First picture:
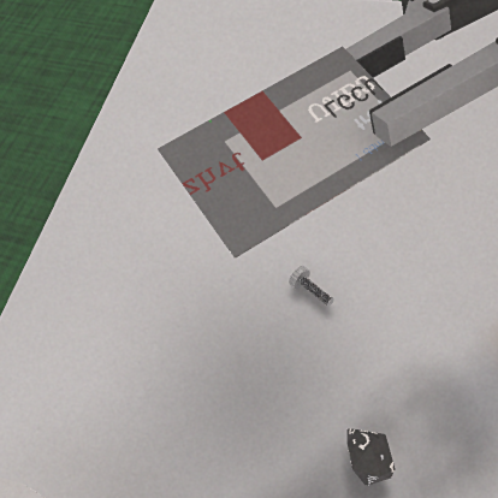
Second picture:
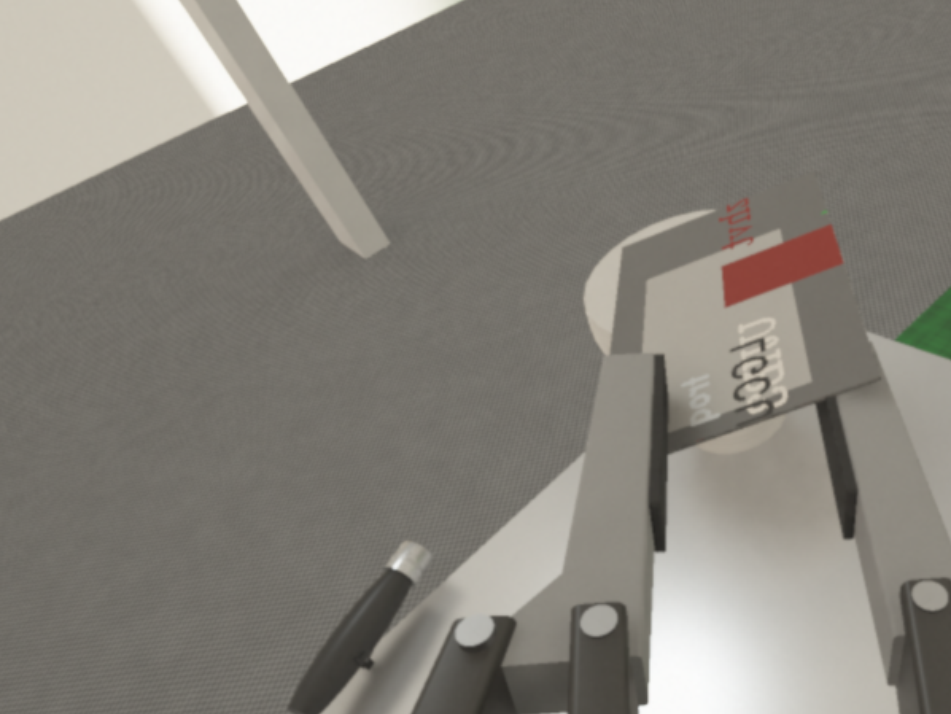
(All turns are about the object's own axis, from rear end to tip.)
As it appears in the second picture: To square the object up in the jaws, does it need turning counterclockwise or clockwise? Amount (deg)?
21° clockwise

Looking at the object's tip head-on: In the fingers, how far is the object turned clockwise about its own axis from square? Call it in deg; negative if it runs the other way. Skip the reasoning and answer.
21

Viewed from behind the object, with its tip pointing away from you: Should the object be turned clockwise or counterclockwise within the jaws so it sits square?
Clockwise

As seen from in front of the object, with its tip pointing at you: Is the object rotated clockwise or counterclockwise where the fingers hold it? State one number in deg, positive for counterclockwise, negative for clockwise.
-21

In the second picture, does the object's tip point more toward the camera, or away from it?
Away
